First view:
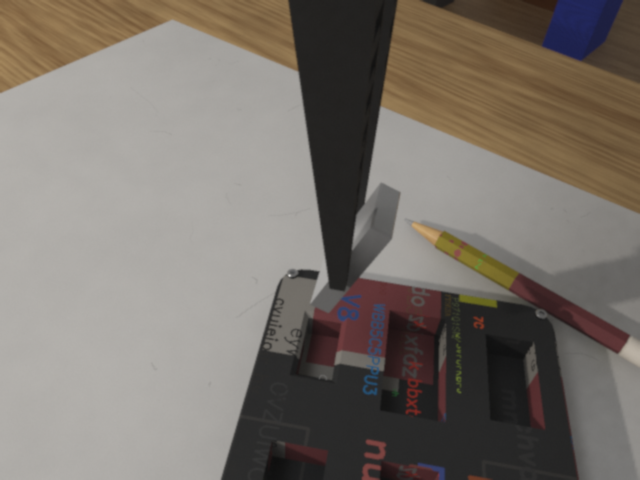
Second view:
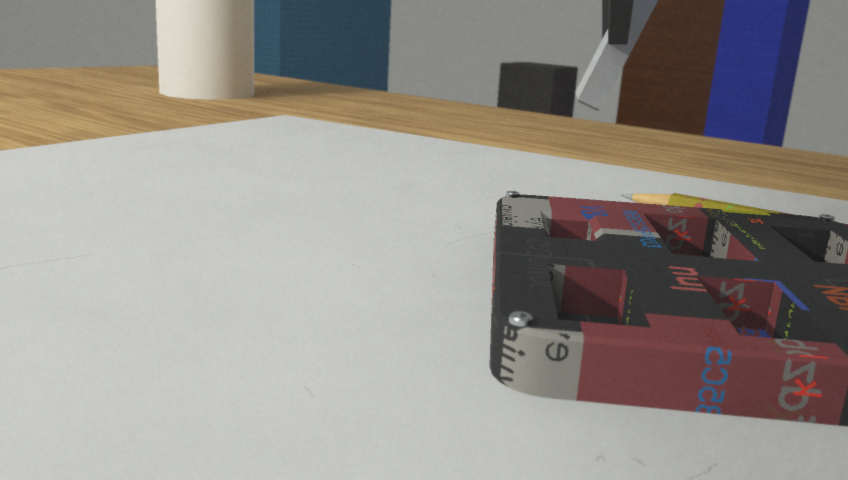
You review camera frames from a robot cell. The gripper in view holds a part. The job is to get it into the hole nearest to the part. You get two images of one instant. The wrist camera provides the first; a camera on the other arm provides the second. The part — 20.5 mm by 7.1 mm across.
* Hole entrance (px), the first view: (319, 345)
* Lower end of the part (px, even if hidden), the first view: (325, 286)
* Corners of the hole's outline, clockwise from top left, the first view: (308, 314), (342, 320), (332, 378), (295, 371)
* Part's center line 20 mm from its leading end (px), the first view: (350, 254)
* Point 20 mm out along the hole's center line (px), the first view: (322, 314)
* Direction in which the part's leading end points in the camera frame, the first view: [-0.40, 0.58, 0.71]
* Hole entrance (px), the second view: (571, 225)
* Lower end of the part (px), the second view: (586, 102)
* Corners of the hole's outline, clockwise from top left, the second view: (546, 212), (589, 215), (599, 239), (551, 235)
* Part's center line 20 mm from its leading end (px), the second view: (618, 39)
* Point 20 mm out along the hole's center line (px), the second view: (578, 162)
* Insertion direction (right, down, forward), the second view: [-0.06, 0.96, 0.29]
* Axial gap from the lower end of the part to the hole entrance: 38.3 mm
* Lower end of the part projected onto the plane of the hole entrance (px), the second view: (572, 226)
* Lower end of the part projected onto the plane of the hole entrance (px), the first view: (319, 348)
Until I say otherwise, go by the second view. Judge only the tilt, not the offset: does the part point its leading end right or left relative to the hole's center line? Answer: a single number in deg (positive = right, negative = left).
-21
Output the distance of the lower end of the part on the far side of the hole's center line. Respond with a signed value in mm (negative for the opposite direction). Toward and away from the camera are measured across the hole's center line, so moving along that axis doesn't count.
-1.6
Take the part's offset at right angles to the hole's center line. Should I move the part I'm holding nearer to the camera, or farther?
I should move it farther.
